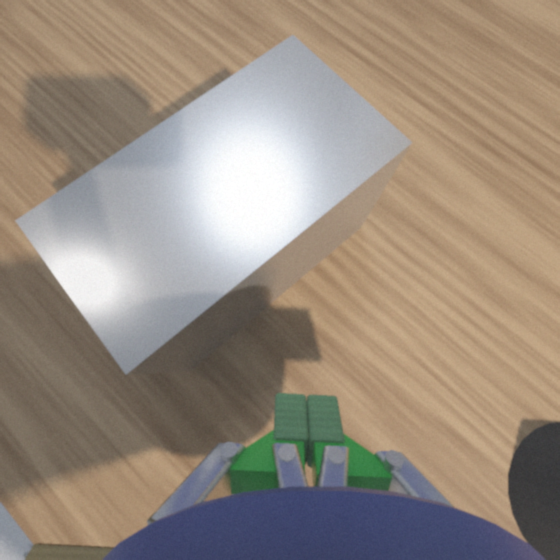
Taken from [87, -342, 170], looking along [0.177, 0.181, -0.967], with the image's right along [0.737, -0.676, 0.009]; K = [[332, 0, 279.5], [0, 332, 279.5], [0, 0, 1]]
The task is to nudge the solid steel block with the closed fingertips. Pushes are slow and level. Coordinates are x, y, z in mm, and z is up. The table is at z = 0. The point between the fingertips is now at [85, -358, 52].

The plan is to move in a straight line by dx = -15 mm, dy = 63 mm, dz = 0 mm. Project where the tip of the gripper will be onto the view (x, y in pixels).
[153, 300]

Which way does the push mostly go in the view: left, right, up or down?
left

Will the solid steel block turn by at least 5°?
Yes.

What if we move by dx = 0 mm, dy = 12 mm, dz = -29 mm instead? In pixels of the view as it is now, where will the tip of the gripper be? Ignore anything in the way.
[279, 376]

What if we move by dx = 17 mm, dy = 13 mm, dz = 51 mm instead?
[343, 328]

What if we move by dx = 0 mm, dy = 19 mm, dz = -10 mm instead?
[267, 364]

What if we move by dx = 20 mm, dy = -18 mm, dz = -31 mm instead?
[362, 396]

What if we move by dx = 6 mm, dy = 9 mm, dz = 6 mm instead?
[300, 375]
